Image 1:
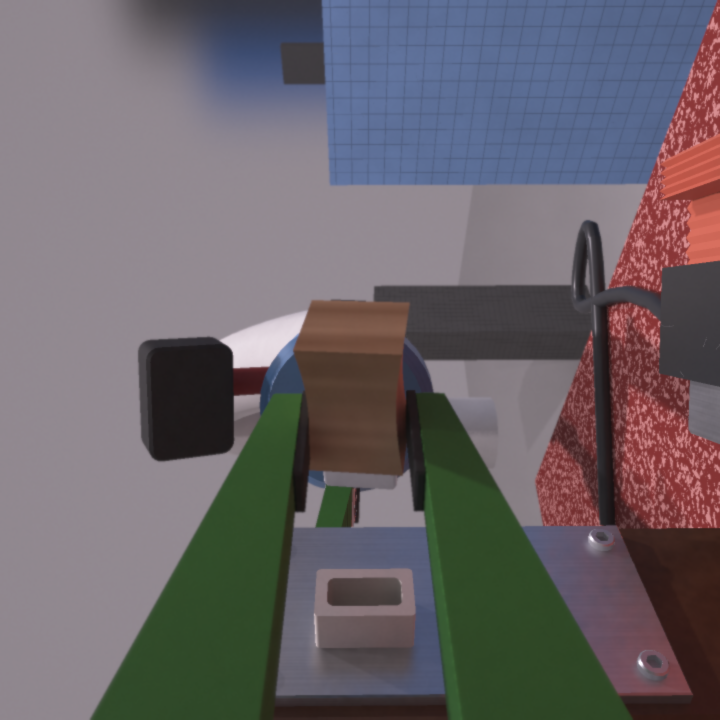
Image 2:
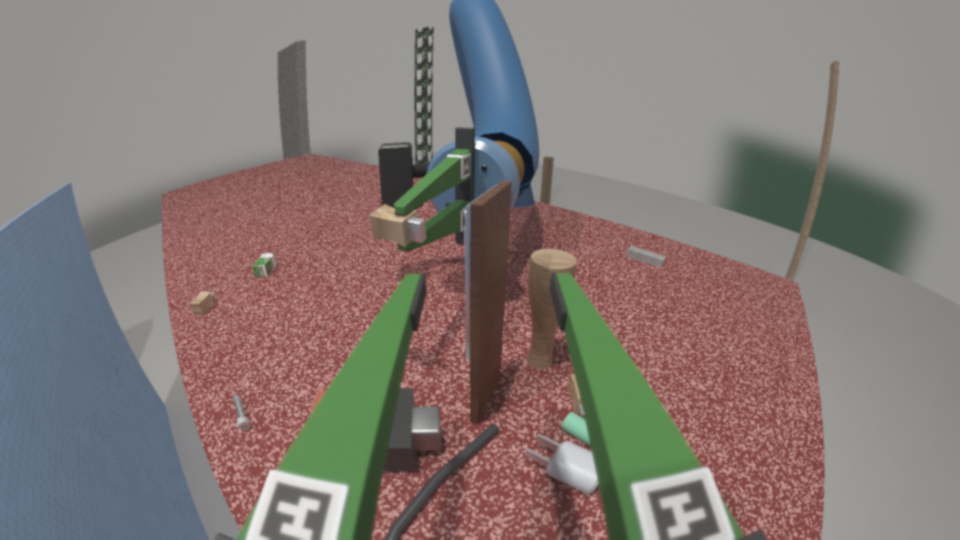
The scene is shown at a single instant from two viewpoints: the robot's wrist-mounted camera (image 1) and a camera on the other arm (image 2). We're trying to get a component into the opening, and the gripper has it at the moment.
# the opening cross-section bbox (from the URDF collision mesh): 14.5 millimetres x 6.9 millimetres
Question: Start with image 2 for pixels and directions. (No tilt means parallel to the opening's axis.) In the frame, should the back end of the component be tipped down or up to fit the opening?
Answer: down
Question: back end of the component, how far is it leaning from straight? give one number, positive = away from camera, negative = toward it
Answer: +2°
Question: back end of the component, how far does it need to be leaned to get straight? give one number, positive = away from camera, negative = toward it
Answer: -2°
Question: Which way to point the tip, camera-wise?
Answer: Away from the camera.
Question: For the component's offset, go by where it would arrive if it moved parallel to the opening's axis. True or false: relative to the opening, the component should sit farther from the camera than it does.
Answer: True
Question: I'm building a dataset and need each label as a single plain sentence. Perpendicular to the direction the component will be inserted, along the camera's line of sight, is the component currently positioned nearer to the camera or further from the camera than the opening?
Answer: It is positioned nearer to the camera.
